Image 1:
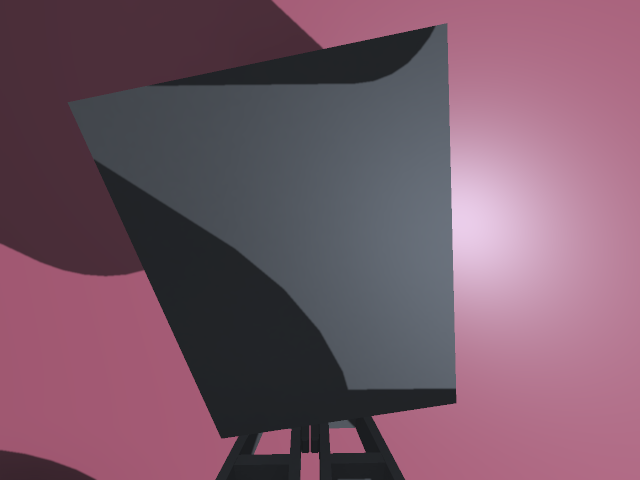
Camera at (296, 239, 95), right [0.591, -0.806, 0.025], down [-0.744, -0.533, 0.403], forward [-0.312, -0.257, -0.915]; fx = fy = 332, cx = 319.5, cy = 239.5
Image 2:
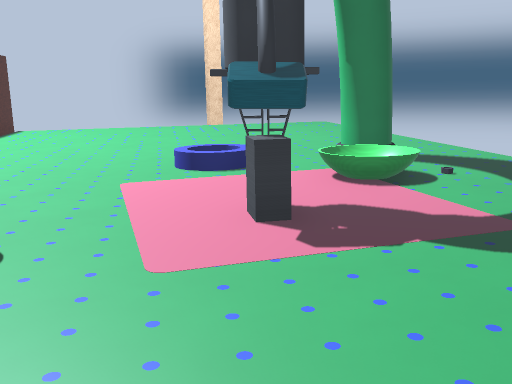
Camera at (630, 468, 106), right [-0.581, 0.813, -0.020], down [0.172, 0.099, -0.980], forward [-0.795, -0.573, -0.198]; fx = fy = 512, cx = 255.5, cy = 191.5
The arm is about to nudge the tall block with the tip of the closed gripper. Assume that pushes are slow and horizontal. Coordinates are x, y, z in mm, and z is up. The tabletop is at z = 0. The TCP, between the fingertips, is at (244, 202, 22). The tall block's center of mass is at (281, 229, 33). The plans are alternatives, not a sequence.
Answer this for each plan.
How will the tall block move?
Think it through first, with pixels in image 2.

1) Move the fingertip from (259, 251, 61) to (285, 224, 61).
Center of mass: (267, 176)
Path: (303, 141) to (260, 143)
The push is 61 mm up, and the edge of the base is 15 mm past the center of mass.
Tipping takes table friction over about 0.2, and most tables have more.
Answer: It starts to tip over.

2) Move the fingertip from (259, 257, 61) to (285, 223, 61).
Center of mass: (267, 176)
Path: (309, 142) to (258, 143)
The push is 61 mm up, and the edge of the base is 15 mm past the center of mass.
Tipping takes table friction over about 0.2, and most tables have more.
Answer: It starts to tip over.
